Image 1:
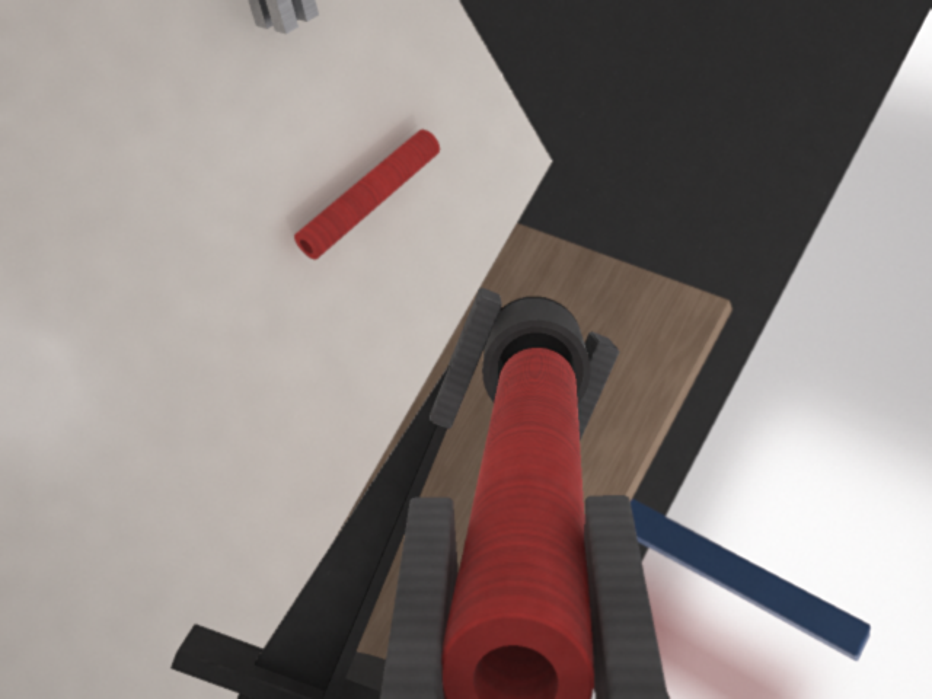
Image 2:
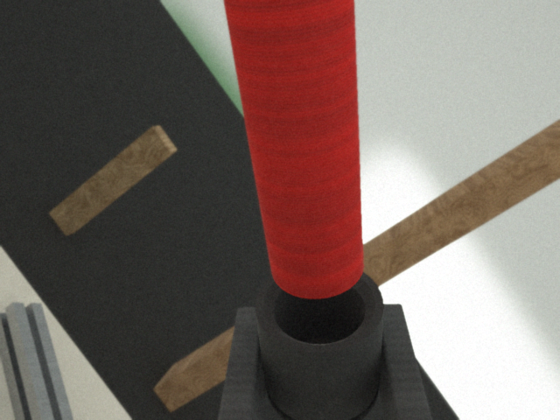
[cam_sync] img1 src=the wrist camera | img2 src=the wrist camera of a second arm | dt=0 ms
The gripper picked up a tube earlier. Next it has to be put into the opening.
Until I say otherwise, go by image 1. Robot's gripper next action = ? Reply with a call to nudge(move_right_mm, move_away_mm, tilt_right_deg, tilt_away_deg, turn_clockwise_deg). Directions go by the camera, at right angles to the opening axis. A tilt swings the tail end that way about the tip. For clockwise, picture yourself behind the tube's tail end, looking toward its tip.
nudge(0.0, 0.1, 3, 0, 0)
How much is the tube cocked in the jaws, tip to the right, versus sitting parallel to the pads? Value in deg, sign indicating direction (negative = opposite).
3
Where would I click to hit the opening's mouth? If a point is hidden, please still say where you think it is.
(536, 372)
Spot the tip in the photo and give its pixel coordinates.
(537, 384)
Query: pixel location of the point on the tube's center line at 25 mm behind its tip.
(534, 426)
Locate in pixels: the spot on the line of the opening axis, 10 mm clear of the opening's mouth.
(537, 386)
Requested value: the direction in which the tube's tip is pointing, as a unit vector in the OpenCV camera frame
[0.10, -0.28, 0.95]
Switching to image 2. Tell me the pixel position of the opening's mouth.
(318, 301)
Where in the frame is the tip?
(317, 265)
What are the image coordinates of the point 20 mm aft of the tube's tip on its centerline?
(307, 173)
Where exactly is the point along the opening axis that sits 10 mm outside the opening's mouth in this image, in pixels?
(317, 262)
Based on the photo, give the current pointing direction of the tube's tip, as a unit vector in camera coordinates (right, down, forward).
[0.12, 0.81, 0.58]
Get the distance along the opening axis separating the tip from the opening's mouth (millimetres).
9 mm
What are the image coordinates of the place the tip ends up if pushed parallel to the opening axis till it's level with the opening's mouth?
(318, 301)
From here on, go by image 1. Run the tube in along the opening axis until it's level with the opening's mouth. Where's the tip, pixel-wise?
(536, 372)
